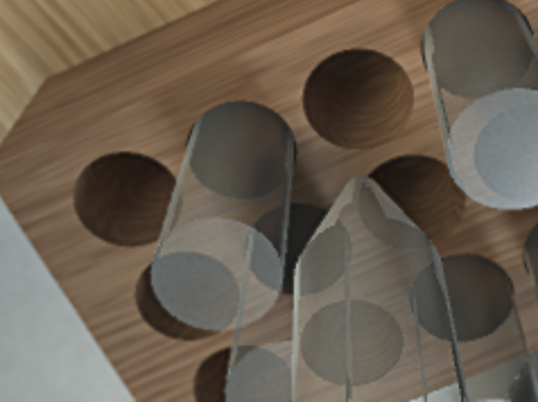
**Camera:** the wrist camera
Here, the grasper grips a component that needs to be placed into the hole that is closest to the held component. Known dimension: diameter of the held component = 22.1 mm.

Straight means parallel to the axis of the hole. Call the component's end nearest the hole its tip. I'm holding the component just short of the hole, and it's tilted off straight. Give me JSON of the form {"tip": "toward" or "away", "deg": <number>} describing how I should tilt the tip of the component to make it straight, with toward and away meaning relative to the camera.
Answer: {"tip": "away", "deg": 3}
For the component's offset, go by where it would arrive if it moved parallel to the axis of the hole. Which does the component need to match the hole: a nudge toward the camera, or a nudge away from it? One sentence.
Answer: It needs a nudge away from the camera.
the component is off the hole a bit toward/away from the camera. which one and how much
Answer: toward, 1 mm
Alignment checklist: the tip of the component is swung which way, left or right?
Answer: left
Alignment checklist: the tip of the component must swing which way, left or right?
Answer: right
